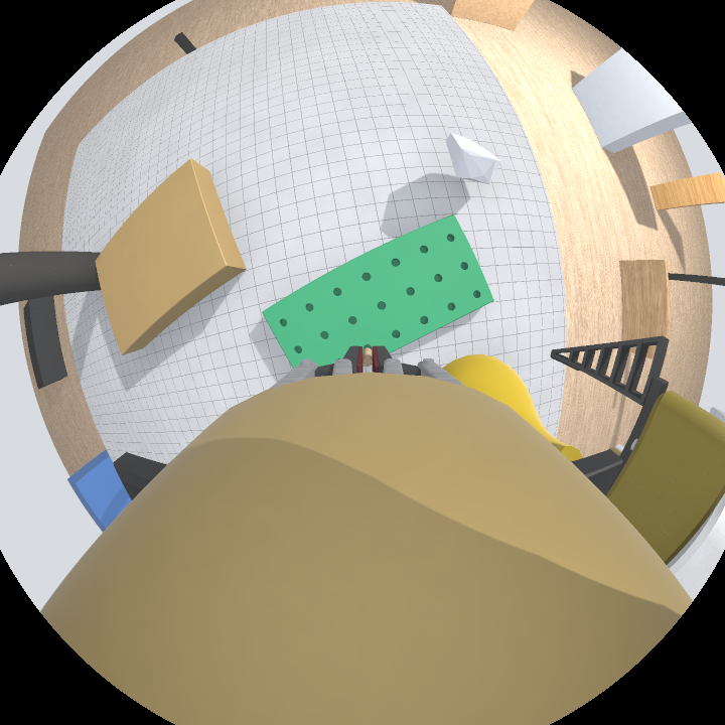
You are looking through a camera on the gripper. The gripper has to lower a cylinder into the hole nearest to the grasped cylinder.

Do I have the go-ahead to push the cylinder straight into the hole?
Yes. It's lined up and straight, so guide it straight in.
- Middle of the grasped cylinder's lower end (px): (367, 351)
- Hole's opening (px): (367, 348)
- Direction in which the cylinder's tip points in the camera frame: [0.02, -0.25, 0.97]
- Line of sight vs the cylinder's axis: 12 degrees

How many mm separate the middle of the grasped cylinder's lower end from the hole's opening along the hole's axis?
Can't tell exactly from nearly end-on: about 6 to 25 mm. A side view would help.
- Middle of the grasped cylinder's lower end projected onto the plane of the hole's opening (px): (367, 348)
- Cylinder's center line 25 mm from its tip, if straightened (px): (367, 360)
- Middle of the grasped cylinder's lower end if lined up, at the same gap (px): (367, 351)
